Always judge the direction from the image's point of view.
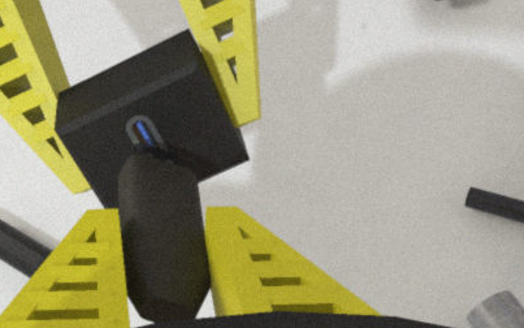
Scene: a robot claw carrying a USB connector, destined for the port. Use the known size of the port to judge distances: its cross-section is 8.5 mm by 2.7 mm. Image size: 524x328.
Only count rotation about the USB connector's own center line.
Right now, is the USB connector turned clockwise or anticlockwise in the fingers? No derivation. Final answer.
Clockwise
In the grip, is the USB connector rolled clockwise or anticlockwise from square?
Clockwise
